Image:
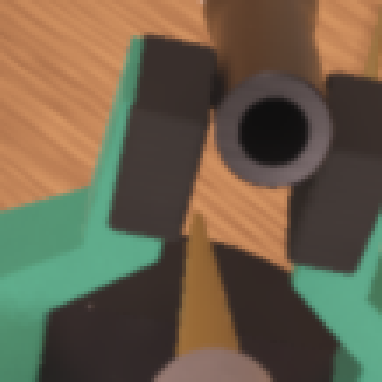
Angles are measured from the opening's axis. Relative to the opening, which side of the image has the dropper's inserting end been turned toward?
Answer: Left
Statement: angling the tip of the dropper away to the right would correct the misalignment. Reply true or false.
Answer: true
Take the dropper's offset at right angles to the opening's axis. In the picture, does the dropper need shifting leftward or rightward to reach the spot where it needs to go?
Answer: It needs shifting rightward.
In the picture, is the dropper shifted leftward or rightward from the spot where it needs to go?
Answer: It's shifted leftward.
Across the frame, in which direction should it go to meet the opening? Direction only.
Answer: right
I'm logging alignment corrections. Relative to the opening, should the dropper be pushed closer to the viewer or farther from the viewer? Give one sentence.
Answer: It should be pushed closer to the viewer.
